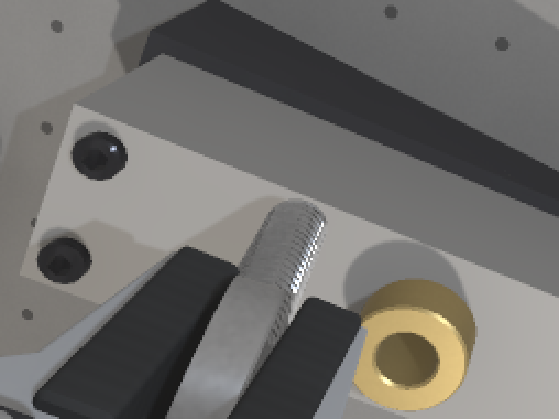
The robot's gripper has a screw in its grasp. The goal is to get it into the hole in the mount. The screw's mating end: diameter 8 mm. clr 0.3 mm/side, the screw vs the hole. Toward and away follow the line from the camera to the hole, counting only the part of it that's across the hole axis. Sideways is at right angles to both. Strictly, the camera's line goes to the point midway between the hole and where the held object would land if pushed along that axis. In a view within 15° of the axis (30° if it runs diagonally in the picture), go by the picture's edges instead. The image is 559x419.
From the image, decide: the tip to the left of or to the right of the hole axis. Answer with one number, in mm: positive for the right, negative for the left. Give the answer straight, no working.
-21.4
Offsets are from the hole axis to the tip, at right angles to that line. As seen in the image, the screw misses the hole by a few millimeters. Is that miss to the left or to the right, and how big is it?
To the left, 21.4 mm
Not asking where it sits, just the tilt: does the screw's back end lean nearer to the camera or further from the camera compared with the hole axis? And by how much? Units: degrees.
nearer, 4°
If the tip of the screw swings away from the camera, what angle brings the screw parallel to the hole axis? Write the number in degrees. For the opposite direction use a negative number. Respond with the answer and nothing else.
-4
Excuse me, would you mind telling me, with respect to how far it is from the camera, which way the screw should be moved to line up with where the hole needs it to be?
Farther from the camera
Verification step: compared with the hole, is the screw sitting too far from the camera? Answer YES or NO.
NO
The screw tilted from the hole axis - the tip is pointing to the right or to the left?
left
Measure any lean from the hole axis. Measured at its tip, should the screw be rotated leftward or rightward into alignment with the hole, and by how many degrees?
Rightward, 7°
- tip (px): (296, 225)
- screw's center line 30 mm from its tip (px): (224, 375)
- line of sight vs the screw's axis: 30°
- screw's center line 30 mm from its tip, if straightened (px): (180, 378)
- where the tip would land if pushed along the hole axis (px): (298, 222)
